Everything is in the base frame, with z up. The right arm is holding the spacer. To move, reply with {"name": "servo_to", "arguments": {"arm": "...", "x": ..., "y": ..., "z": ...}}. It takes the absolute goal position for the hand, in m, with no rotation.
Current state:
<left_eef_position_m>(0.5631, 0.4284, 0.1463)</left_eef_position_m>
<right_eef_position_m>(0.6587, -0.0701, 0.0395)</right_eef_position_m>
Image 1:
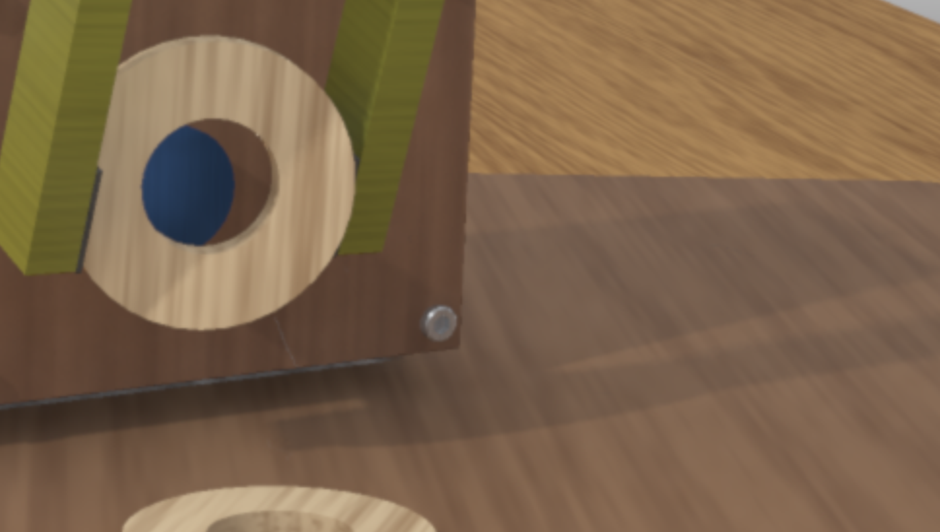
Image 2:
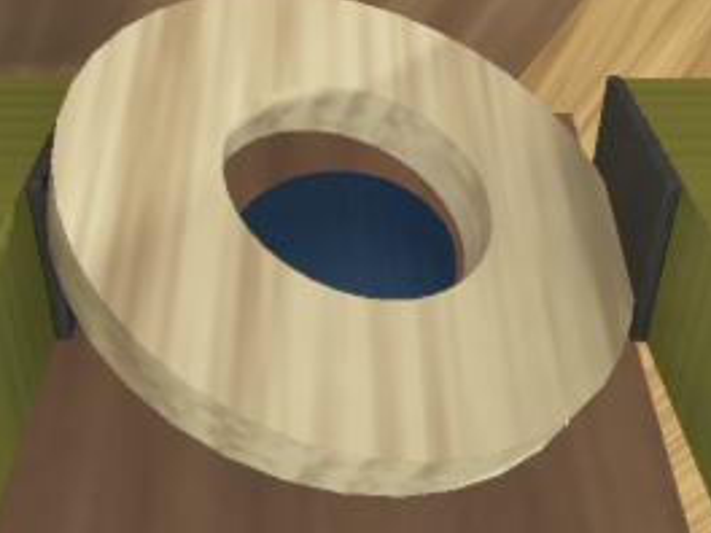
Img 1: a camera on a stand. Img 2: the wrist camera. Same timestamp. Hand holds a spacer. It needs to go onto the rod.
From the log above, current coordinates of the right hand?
(0.6587, -0.0701, 0.0395)
